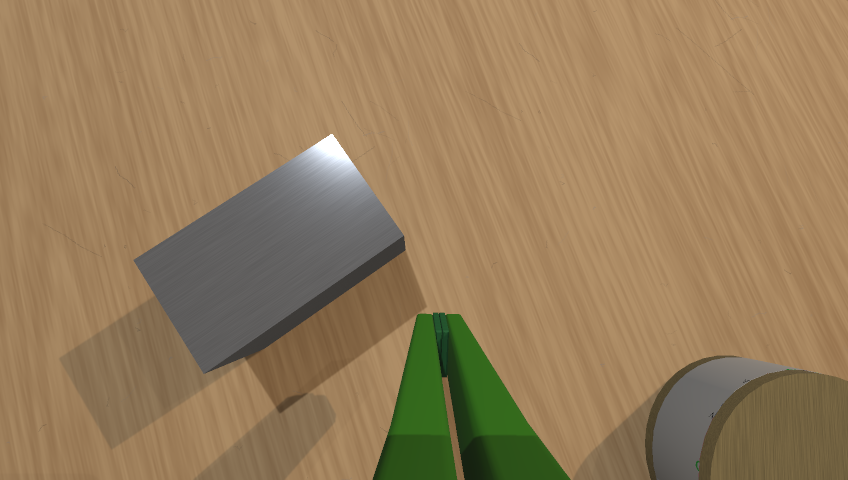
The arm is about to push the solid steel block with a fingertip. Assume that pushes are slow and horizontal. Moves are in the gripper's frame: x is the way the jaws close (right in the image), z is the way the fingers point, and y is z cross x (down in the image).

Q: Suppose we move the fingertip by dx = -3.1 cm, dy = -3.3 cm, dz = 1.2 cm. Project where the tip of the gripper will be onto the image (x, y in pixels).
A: (352, 232)

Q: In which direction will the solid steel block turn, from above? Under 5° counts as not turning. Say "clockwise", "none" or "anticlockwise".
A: anticlockwise
